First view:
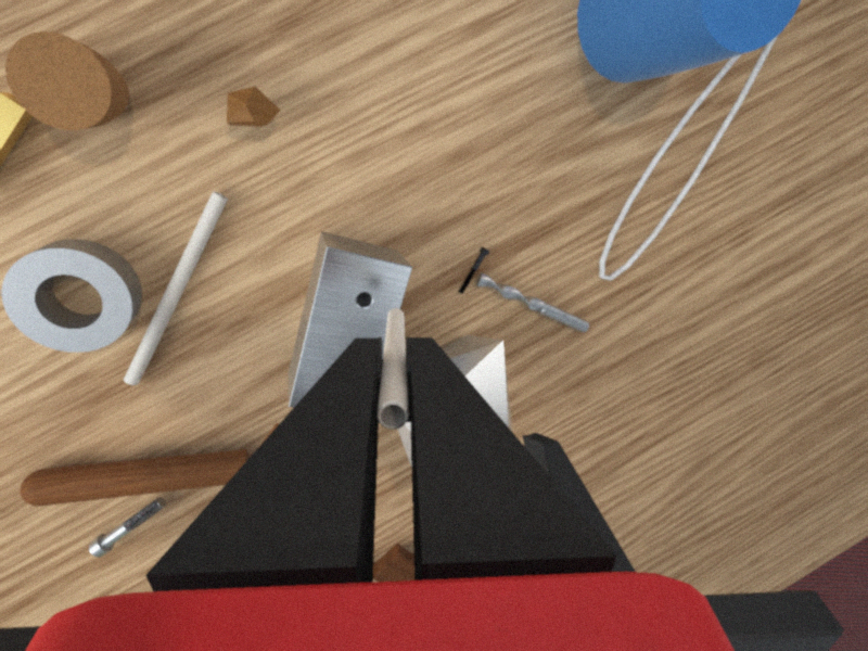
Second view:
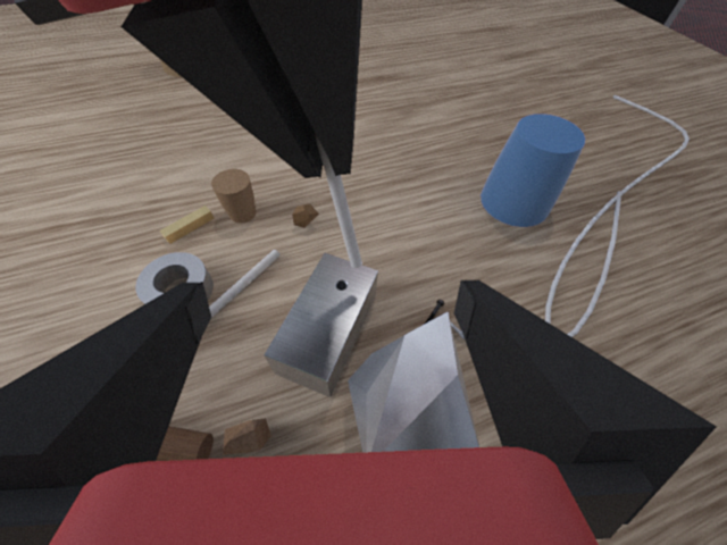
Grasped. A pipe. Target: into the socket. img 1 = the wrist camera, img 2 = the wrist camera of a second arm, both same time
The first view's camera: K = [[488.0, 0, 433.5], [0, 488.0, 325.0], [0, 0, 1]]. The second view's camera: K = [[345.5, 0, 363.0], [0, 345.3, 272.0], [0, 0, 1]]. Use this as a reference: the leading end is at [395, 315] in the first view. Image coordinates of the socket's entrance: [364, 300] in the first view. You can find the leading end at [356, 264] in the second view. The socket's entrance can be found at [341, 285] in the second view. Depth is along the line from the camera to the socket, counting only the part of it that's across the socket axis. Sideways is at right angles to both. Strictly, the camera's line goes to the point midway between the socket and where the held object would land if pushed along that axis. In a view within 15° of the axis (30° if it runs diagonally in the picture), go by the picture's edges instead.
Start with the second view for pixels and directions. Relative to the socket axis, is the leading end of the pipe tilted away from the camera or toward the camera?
Toward
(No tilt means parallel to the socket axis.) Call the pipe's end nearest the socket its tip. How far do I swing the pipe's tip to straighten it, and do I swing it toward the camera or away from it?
11°, away from the camera
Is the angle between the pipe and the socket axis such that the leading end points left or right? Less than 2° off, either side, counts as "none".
Right
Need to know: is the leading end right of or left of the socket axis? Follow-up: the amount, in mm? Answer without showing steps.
9 mm right
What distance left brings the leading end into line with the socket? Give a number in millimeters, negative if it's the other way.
9
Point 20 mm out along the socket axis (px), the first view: [372, 317]
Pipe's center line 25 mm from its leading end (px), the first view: [395, 332]
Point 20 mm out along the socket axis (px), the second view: [340, 265]
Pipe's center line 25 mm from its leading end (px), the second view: [347, 227]
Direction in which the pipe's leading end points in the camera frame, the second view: [0.17, 0.69, 0.70]
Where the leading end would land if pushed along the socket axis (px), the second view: [356, 285]
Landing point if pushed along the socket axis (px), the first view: [385, 297]
